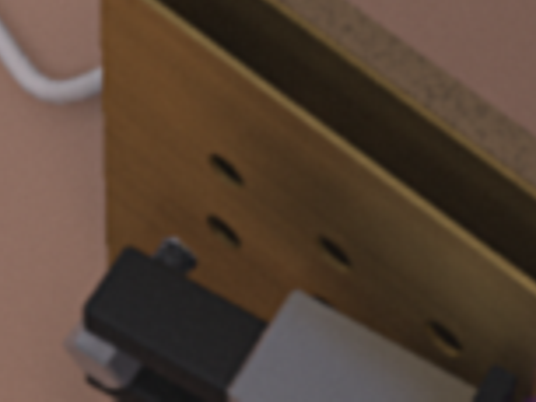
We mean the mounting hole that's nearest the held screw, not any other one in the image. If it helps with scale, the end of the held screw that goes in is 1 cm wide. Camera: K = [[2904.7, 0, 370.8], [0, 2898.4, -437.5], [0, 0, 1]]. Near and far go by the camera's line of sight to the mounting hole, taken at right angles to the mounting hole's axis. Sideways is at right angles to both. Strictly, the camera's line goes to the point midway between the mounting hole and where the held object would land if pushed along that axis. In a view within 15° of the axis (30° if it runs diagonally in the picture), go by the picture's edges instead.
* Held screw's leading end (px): (182, 250)
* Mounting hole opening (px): (223, 232)
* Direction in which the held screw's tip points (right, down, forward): [0.57, -0.67, 0.47]
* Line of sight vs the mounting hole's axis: 69 degrees
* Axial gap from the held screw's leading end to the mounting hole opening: 12.5 mm
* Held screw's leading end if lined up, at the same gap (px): (188, 269)
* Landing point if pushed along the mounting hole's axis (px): (218, 212)

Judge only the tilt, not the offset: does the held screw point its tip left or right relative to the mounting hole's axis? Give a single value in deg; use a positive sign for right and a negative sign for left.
-6

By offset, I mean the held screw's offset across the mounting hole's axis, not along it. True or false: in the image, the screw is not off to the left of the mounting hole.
False

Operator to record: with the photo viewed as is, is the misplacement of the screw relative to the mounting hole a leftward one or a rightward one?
Leftward

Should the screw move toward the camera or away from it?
away

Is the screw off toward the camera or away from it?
toward

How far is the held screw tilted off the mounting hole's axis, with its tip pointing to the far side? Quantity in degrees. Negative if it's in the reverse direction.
-5
